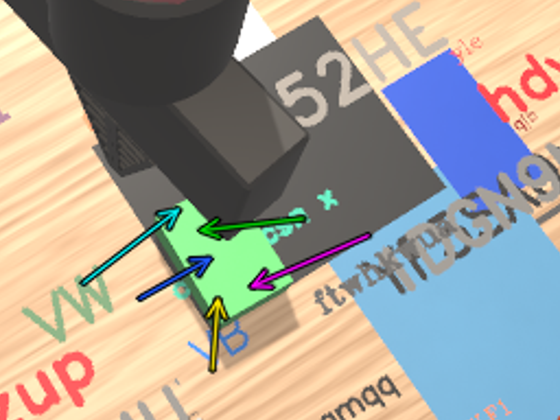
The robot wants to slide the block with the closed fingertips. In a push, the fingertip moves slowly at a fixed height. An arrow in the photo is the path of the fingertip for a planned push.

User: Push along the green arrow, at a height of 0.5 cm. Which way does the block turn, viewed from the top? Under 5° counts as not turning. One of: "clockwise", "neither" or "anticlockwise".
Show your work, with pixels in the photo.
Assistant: The push goes from (303, 218) to (201, 230).
In the photo, it goes mostly left.
The center of mass is at (221, 254).
The push's line passes above the center of mass.
Pushing left, above the center of mass, turns it counterclockwise.
Answer: anticlockwise
